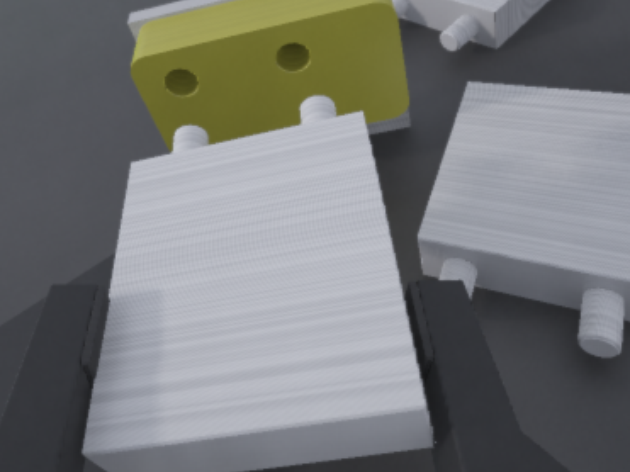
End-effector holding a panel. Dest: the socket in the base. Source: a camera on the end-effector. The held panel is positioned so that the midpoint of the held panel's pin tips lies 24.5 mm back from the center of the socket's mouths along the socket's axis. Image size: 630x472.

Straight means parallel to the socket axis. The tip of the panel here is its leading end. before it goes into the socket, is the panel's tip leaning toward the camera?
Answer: yes

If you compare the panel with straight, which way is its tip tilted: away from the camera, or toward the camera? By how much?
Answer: Toward the camera, 2 degrees

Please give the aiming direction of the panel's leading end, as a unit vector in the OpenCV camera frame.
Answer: [-0.03, -0.69, 0.72]

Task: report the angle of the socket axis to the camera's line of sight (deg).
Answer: 37 degrees

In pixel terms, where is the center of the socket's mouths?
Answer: [236, 70]

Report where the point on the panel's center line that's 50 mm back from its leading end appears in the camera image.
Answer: [257, 300]

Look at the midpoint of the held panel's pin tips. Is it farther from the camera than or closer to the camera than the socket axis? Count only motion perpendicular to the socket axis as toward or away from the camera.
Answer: Closer

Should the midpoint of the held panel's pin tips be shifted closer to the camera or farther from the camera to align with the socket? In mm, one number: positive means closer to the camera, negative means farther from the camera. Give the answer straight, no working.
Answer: -2.5

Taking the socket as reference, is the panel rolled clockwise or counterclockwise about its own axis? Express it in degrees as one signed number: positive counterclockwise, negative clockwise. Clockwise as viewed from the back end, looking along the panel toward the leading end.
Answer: 1

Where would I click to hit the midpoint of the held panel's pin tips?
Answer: [253, 121]

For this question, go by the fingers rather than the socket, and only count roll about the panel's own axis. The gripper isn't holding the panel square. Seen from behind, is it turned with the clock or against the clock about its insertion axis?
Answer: It's turned against the clock.

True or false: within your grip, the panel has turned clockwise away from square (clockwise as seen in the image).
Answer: False

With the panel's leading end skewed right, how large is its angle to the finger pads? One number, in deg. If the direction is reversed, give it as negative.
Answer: -1

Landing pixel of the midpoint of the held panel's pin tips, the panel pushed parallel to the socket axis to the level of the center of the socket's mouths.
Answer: [252, 63]

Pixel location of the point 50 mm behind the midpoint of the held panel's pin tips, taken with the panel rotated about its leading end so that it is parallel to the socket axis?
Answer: [254, 294]
